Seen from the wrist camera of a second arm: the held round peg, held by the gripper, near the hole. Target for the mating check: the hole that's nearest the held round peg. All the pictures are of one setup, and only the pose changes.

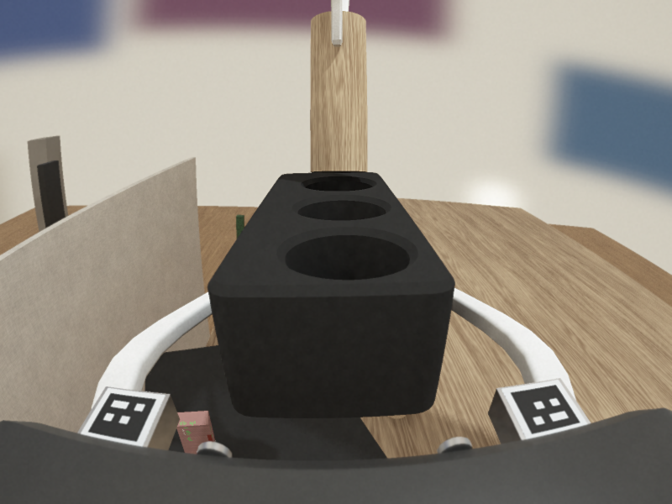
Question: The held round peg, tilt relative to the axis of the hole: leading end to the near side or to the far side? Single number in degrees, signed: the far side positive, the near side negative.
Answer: -12

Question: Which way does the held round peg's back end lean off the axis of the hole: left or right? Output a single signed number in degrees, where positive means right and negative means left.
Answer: 0

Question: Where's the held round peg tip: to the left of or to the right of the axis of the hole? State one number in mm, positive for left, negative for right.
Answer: -0.2

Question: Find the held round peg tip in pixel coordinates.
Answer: (339, 171)

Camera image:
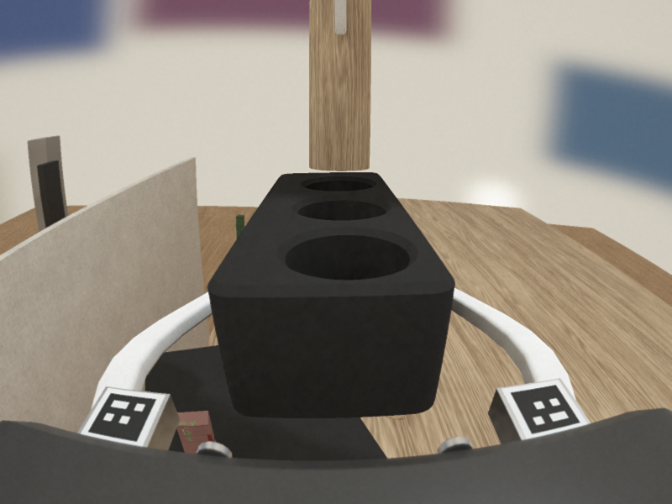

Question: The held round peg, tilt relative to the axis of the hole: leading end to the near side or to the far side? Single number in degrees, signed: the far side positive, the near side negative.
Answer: -2

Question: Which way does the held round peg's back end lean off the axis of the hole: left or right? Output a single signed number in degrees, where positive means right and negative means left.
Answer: 1

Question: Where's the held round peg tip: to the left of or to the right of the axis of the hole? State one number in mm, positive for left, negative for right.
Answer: -0.4

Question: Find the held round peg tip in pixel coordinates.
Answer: (339, 167)

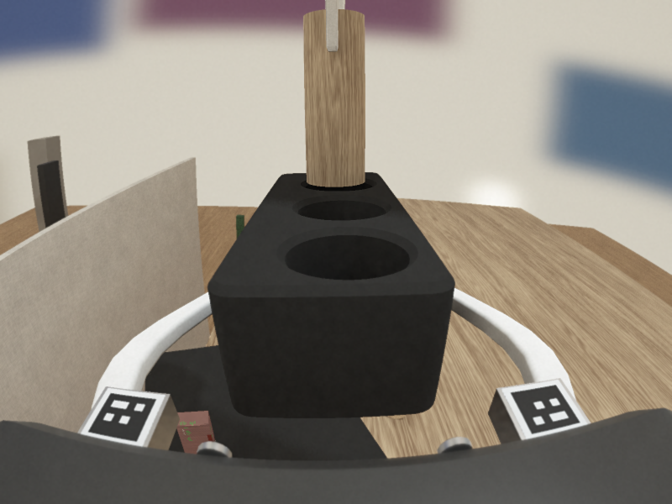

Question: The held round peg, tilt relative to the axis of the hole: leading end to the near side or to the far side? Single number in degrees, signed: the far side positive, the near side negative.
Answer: 0

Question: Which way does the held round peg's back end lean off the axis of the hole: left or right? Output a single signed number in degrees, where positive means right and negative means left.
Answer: 0

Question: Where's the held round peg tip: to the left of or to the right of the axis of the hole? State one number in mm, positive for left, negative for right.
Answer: 1.4

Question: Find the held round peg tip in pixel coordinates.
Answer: (335, 180)

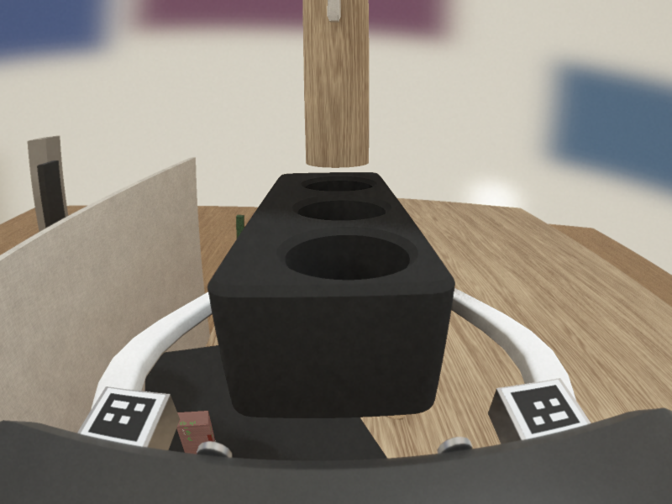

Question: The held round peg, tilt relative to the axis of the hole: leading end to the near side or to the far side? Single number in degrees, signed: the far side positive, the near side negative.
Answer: 1

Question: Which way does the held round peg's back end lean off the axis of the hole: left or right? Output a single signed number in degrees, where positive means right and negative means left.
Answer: 0

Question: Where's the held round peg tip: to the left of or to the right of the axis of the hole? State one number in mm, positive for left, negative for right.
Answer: 0.5

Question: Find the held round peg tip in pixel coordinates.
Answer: (337, 162)

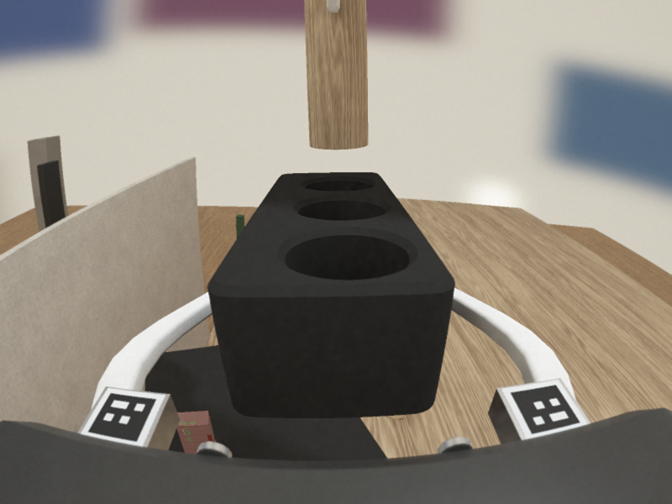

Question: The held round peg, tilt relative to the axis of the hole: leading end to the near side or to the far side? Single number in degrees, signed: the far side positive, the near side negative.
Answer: 4

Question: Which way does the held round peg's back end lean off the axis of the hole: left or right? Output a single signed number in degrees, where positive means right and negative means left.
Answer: -1

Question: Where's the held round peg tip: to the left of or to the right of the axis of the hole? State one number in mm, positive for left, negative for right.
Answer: -0.3

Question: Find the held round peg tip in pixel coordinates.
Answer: (338, 144)

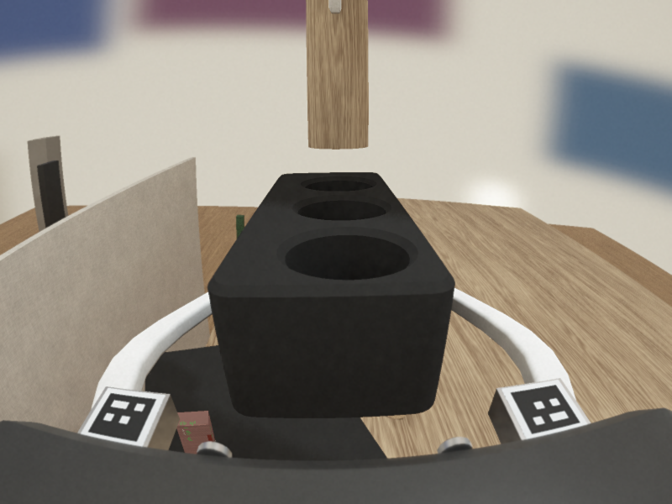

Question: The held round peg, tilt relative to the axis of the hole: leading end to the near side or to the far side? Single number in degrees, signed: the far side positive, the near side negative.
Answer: 0

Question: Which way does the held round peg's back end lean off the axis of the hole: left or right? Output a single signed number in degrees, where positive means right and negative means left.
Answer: 0

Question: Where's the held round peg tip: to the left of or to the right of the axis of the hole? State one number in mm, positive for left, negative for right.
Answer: 0.0

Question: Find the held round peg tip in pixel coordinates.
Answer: (338, 146)

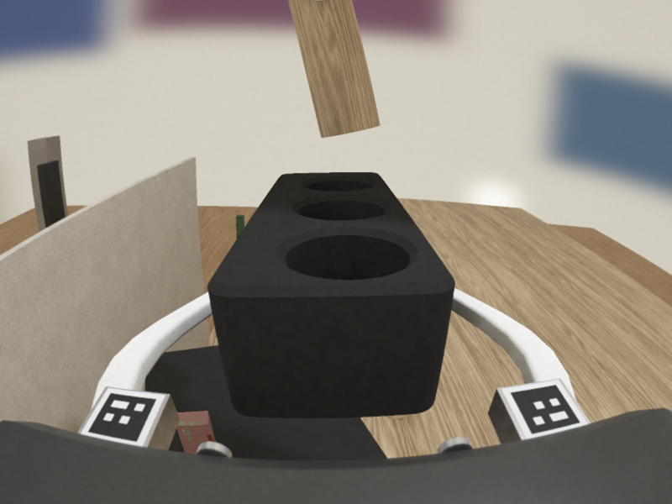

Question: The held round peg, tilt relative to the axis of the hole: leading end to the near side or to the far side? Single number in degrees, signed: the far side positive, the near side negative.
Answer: 0

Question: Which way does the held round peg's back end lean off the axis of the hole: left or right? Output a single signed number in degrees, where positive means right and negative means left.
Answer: -12

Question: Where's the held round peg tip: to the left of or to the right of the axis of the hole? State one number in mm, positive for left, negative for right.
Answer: -5.8

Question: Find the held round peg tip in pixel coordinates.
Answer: (350, 130)

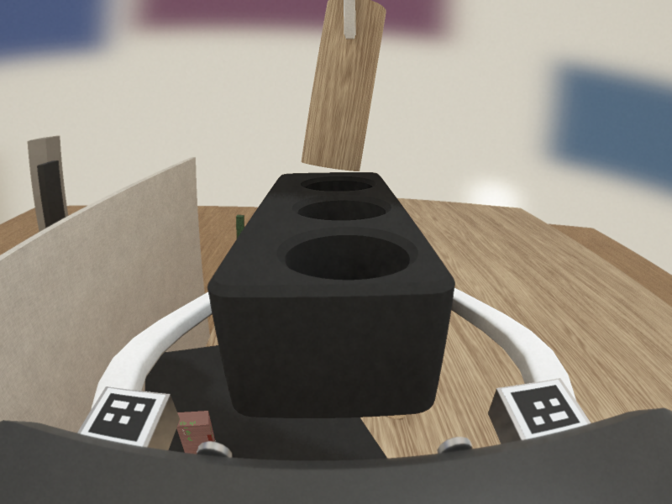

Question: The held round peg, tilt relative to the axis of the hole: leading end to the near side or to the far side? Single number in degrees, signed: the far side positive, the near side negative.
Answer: -5

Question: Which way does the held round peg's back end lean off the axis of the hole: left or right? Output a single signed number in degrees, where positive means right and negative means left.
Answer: 10

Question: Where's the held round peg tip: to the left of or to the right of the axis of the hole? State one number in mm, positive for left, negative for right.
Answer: 3.8

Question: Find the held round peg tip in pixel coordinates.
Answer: (330, 166)
